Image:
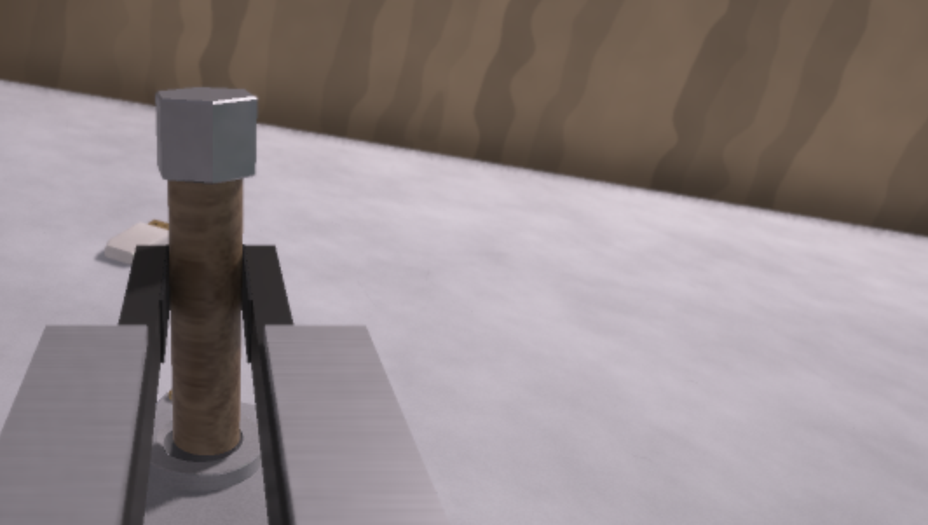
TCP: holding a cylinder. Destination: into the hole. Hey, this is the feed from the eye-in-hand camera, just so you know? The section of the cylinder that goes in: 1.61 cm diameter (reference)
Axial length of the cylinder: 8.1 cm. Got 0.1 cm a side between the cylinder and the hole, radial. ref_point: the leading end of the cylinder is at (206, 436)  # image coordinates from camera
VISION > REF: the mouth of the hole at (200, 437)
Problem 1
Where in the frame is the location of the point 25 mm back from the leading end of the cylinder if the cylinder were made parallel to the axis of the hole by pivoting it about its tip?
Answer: (206, 342)
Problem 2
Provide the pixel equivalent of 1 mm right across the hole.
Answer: 4.1
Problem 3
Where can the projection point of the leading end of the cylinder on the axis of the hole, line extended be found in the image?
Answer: (200, 428)
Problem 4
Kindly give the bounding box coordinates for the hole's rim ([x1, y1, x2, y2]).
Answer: [163, 417, 236, 458]
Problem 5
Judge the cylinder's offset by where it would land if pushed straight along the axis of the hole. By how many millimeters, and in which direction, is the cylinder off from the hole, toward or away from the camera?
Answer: 3.7 mm toward the camera
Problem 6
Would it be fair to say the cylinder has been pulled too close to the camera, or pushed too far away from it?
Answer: pulled
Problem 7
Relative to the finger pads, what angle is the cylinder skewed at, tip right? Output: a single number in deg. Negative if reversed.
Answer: 0
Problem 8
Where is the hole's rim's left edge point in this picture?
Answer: (163, 437)
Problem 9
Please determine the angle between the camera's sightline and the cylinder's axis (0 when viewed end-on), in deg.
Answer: 58
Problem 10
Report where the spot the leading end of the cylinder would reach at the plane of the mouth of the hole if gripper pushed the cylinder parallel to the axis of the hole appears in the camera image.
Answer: (206, 445)
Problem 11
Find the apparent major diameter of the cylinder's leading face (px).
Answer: 67
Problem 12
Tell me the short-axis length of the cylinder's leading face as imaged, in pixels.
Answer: 37
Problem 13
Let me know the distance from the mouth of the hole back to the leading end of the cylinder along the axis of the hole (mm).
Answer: 2.5
